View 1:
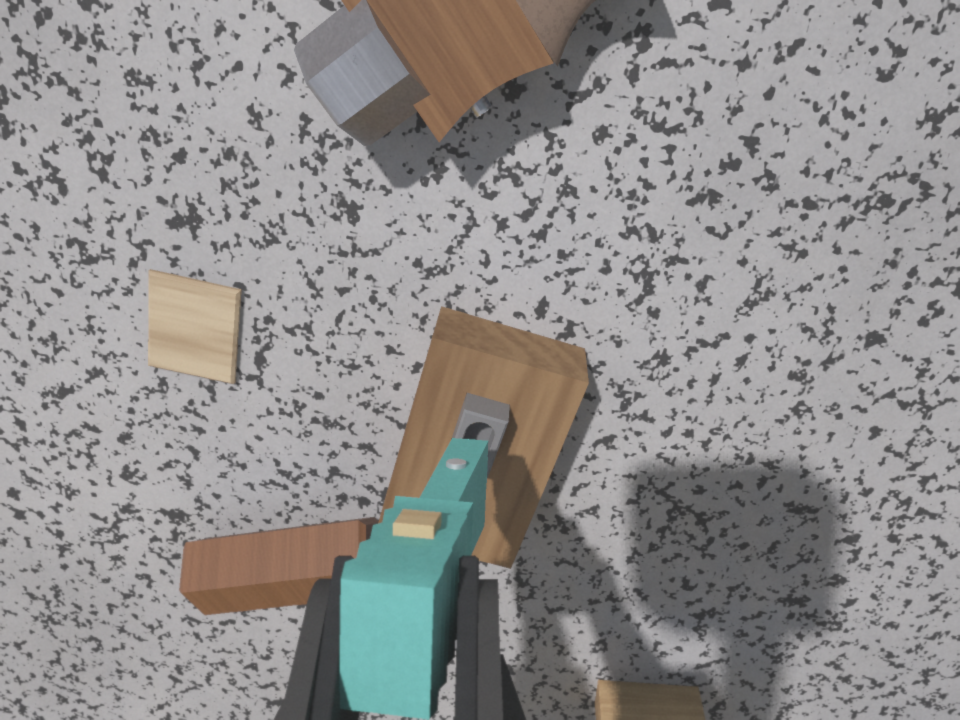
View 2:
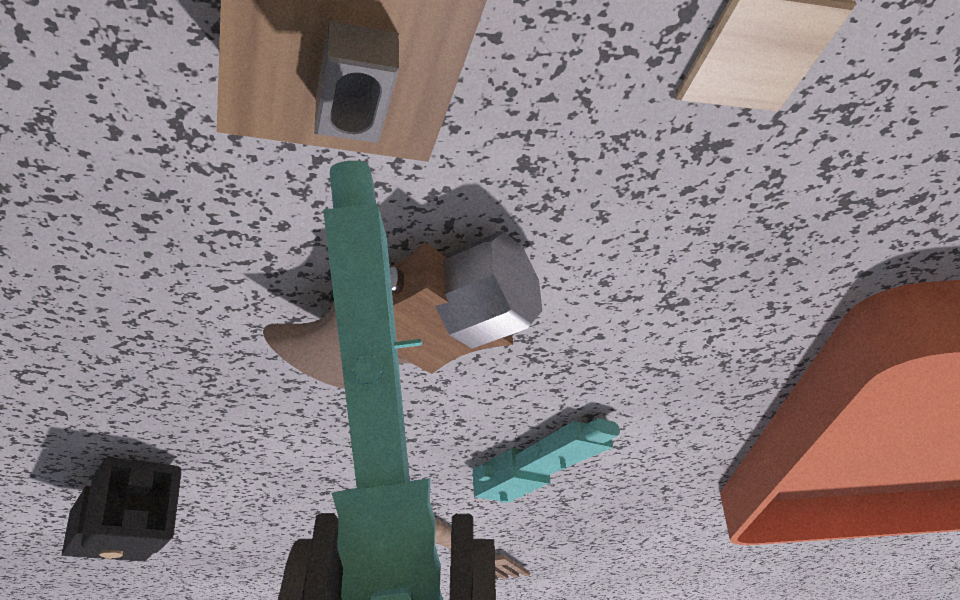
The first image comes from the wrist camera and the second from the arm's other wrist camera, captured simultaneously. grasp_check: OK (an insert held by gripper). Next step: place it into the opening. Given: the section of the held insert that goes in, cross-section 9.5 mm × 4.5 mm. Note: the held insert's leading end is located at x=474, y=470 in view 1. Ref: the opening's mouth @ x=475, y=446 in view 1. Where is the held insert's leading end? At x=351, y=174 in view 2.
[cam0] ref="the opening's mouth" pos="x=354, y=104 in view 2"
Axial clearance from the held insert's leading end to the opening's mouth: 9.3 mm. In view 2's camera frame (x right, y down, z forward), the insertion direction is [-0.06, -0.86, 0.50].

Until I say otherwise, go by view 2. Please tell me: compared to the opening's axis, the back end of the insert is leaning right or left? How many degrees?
right, 7°
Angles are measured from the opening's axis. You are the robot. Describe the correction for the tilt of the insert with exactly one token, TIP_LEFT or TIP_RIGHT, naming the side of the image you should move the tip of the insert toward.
TIP_RIGHT
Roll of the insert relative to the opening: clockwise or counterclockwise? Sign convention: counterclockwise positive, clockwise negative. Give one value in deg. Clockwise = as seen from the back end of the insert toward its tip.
16
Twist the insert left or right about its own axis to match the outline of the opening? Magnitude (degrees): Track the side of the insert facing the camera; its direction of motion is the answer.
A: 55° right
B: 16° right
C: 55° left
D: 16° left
B
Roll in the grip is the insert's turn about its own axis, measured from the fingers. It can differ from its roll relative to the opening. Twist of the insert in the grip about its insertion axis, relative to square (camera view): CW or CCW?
CW
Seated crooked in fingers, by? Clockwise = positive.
+2°
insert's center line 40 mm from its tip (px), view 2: x=390, y=533
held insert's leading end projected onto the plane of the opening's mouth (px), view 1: x=478, y=439
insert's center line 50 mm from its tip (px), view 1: x=402, y=615
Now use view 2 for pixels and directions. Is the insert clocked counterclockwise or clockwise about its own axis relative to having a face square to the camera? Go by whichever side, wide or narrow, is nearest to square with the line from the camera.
counterclockwise
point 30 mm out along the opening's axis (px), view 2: x=350, y=327
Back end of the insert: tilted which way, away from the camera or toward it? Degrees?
Away from the camera, 19°
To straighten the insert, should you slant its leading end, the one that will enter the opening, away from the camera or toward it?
away
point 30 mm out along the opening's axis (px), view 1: x=460, y=566
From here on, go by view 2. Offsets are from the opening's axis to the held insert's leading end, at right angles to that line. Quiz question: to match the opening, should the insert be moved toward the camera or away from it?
Toward it
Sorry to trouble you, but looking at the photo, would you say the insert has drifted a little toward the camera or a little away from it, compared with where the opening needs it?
away
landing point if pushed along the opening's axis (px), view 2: x=353, y=113
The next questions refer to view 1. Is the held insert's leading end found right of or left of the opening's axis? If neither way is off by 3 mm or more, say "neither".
neither
